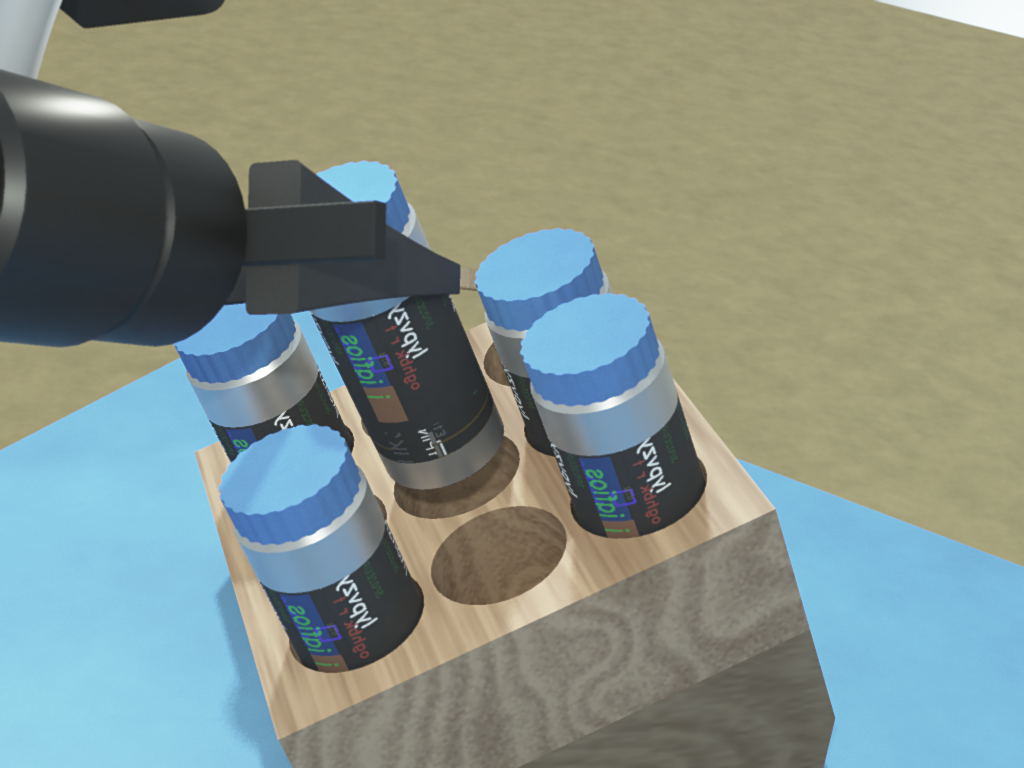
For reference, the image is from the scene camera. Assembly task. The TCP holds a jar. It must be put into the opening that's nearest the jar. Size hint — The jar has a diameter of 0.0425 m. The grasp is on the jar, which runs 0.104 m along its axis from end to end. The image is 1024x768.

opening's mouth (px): x=456, y=473
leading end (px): x=446, y=449
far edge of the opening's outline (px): x=441, y=439
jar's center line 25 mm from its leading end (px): x=421, y=394
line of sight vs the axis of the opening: 54.2 degrees
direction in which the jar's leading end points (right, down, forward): [0.30, 0.75, 0.59]
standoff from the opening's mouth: 10.9 mm
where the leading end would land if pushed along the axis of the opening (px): x=456, y=473
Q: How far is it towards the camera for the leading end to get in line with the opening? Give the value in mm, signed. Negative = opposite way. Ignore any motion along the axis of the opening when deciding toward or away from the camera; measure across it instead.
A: 0.0
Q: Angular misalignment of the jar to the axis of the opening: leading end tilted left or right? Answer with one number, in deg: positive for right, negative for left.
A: 1.3
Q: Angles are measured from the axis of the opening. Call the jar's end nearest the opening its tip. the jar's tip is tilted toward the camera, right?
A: no
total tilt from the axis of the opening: 2.6 degrees
